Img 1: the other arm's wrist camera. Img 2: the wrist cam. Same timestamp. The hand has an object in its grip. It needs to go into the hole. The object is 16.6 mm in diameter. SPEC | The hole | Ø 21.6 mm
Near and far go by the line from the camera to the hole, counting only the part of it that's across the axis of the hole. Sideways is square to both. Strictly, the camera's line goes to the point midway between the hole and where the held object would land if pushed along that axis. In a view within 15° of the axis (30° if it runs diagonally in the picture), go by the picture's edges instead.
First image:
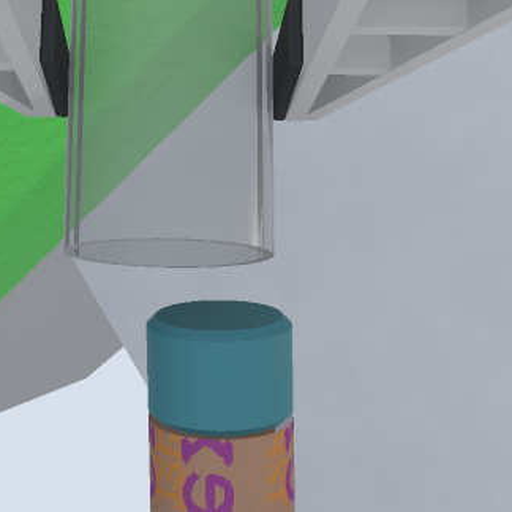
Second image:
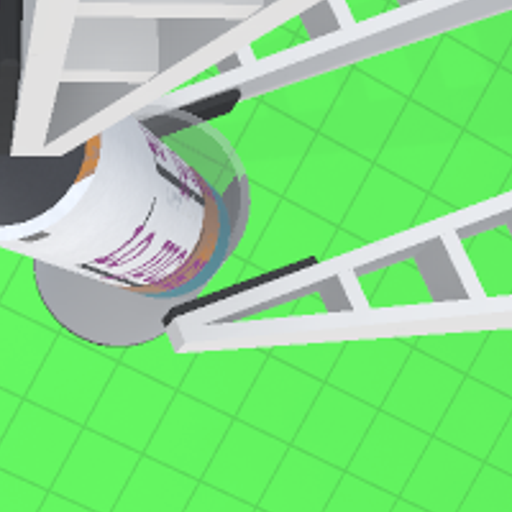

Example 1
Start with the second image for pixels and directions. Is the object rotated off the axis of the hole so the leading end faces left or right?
Right
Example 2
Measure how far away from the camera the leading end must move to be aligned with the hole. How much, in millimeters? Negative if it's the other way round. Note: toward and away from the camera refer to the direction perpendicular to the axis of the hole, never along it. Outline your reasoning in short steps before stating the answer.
The second image: leading end at (162, 231), hole at (155, 195)
The first image: leading end at (218, 314), hole at (168, 254)
Let g be the gap along the axis, d the offset away from the second image's camera, and s the offset to the right in the second image
s ≈ 3.0 mm
In the second image it looks -3.5 mm out along the axis: 0.29 g + 0.96 d - 0.02 s = -3.5
In the first image it looks 6.7 mm out along the axis: 0.99 g - 0.11 d - 0.08 s = 6.7
Solving: g = 6.4 mm, d = -5.5 mm
=> 5.5
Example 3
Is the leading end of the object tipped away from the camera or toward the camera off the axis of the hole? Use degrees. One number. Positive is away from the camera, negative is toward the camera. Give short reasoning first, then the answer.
Leading end at (162, 231)
50 mm back along its center line: (90, 190)
If it were straight, that would be at (236, 113)
The difference has a component of 130.7 px toward the camera
At about 9.54 px/mm, that's 130.7 / 9.54 = 13.7 mm
Its rear end leans asin(13.7 / 50) = 16° that way, so its leading end points away from the camera
=> 16
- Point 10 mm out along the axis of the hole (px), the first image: (167, 343)
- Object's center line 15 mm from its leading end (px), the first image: (220, 443)
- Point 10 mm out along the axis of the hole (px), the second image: (167, 174)
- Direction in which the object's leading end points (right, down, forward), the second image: [0.32, 0.13, 0.94]
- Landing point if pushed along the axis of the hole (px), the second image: (155, 243)
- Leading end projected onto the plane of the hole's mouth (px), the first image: (218, 258)
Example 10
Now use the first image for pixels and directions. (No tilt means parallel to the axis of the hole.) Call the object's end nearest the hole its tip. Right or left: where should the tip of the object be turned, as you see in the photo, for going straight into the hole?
right
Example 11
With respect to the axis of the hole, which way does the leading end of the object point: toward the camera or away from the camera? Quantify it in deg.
Toward, 19 deg
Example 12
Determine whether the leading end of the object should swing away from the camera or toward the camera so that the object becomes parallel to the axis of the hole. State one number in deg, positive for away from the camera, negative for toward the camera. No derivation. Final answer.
19
